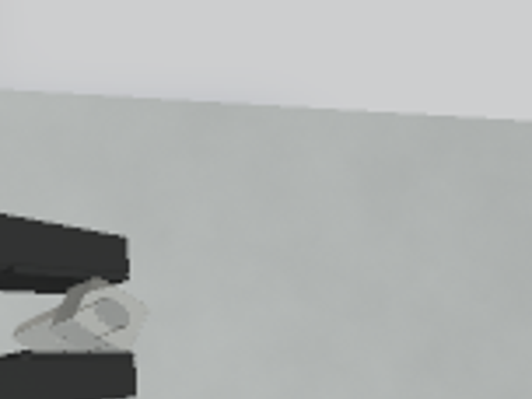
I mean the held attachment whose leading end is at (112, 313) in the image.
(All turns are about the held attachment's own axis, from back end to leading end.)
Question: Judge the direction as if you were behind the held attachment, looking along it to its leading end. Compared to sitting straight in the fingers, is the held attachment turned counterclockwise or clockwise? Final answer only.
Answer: Counterclockwise
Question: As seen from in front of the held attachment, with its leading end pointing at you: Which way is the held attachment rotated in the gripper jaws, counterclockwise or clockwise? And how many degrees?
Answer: Clockwise, 30°
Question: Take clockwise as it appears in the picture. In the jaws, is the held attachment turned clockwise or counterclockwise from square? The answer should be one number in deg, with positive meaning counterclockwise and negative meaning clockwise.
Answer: -30
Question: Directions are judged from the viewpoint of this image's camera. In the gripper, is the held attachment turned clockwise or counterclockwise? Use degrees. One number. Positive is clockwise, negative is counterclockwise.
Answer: 30
